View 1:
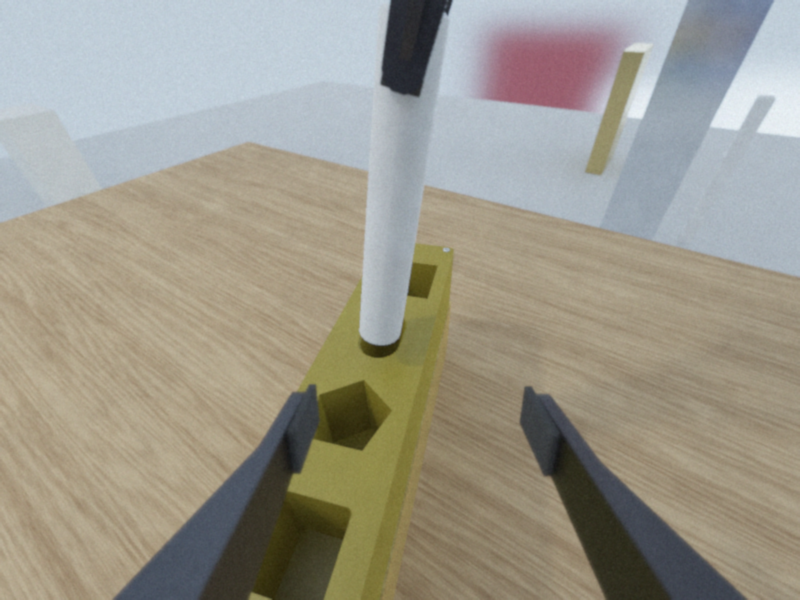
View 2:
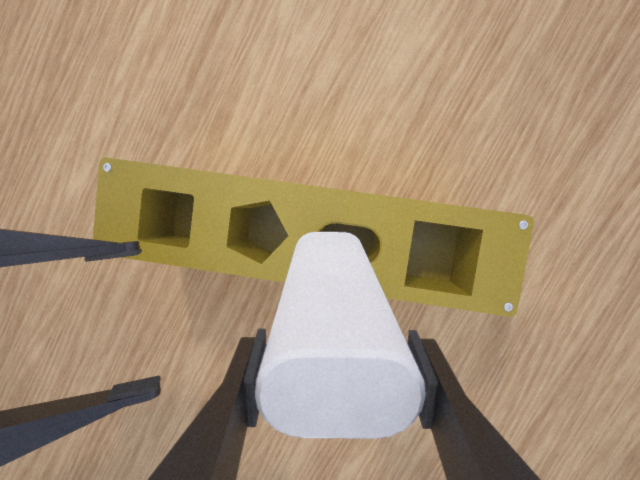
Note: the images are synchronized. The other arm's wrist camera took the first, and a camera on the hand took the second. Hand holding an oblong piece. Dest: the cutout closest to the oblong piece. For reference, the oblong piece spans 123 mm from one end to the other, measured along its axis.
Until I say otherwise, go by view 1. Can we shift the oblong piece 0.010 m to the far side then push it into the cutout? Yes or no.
No. Tilt the oblong piece's tail end 8.2 degrees left and 2.2 degrees to the near side, pivoting on its tip. Roll it 7.2 degrees clockwise, as seen from its tail end. Then make that move, and push it straight in.
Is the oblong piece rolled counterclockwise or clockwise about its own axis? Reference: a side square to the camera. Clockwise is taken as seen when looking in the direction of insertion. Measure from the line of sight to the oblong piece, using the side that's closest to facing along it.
Clockwise
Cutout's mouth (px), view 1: [383, 332]
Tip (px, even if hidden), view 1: [382, 322]
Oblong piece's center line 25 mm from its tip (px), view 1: [386, 282]
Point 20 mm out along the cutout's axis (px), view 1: [381, 305]
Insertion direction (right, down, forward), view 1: [0.02, 0.75, 0.66]
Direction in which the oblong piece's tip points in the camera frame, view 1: [-0.12, 0.78, 0.61]
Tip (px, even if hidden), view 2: [328, 250]
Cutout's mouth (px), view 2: [347, 244]
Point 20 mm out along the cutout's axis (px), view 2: [347, 248]
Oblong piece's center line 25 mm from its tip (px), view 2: [329, 264]
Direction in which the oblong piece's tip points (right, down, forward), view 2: [0.00, -0.21, 0.98]
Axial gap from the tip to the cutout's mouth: 0.017 m
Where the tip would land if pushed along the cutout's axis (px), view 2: [330, 247]
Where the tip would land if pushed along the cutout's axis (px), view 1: [384, 345]
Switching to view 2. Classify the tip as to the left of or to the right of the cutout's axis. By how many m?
0.010 m left
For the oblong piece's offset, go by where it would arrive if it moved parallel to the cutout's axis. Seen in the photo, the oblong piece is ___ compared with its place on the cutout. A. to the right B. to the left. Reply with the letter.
B
